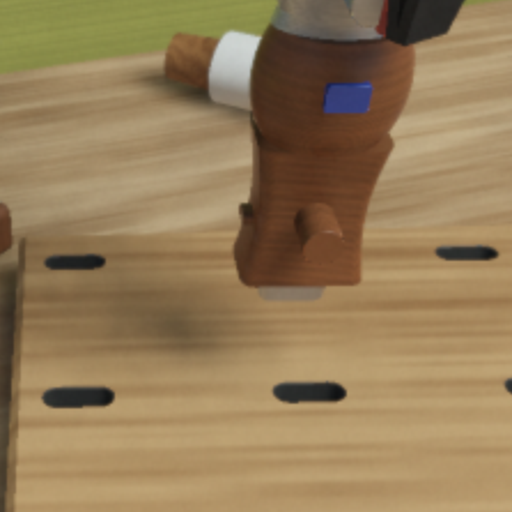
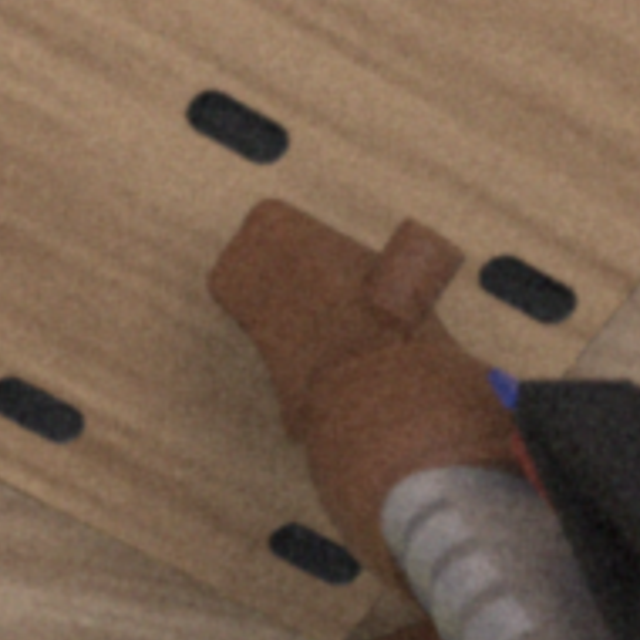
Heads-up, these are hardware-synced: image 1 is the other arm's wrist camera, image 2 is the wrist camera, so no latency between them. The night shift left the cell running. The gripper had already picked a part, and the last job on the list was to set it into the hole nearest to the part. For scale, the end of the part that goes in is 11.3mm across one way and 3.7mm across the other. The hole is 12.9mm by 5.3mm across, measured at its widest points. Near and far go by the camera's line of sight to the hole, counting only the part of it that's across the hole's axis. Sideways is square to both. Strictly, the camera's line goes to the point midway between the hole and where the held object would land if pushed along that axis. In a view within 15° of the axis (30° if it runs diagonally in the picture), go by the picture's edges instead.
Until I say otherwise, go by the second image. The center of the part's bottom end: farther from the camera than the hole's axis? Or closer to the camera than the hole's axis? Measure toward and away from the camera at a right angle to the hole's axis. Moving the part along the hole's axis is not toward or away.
farther

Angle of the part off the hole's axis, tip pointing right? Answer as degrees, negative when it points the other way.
-4

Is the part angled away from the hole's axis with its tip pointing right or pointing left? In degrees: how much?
left, 4°

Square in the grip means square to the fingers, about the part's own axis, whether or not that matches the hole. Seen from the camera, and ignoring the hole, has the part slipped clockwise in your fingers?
Yes

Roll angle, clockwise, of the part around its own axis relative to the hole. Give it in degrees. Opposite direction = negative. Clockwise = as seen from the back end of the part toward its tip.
-1

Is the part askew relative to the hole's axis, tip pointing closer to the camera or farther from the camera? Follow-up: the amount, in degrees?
farther, 3°
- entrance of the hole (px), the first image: (309, 392)
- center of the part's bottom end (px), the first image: (290, 294)
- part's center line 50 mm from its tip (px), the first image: (340, 25)
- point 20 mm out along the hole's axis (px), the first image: (323, 302)
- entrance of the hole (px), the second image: (238, 127)
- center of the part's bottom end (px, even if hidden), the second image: (294, 257)
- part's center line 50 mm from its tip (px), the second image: (498, 546)
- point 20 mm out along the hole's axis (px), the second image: (283, 210)
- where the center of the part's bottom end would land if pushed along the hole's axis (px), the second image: (251, 175)
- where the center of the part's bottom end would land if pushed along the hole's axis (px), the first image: (279, 377)

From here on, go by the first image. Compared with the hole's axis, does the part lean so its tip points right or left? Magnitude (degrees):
left, 2°
